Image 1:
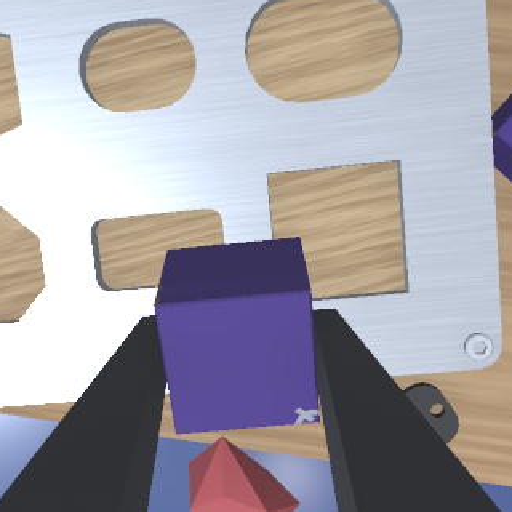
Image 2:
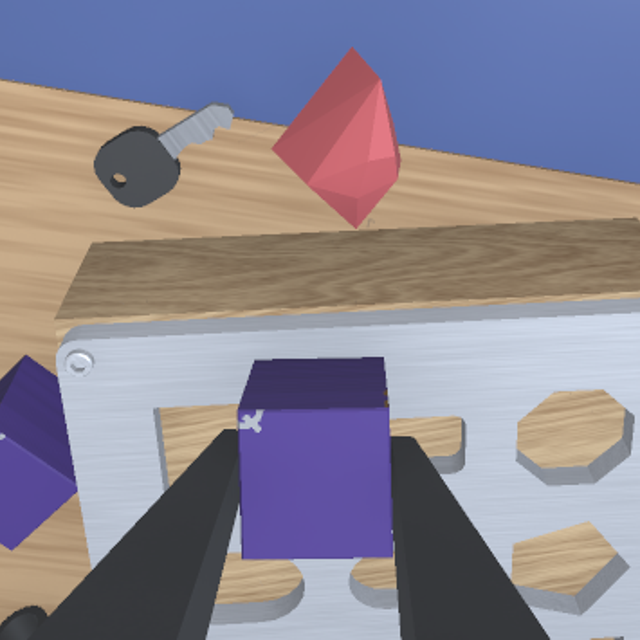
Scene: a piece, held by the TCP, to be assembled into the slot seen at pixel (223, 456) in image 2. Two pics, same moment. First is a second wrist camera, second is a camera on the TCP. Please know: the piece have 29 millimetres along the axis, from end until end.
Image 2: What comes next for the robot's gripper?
Tilt the piece's rear end 4 deg to the right and 17 deg away from the viewer, pivoting on its leading end. Shift the piece 21.9 mm to the left and 15.6 mm away from the viewer. Then guide it straight in.
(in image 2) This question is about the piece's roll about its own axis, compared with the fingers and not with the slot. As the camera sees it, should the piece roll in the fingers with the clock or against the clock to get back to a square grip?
with the clock
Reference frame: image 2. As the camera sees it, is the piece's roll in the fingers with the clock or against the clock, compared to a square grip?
against the clock
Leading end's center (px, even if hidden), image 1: (240, 302)
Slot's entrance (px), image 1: (338, 233)
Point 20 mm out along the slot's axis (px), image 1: (343, 237)
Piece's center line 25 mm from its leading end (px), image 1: (240, 356)
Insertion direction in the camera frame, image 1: [0.08, -0.16, 0.99]
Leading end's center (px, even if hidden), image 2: (321, 421)
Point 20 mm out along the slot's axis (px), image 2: (214, 526)
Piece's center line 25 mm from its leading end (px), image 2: (316, 474)
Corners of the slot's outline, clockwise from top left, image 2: (152, 408), (283, 401), (290, 503), (166, 509)
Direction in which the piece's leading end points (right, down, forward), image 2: [0.02, -0.03, 1.00]
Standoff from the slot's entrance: 5.1 mm
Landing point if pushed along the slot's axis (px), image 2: (320, 406)
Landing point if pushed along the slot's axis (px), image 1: (241, 299)
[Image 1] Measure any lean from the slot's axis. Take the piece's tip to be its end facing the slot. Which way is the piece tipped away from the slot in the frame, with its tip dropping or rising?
rising
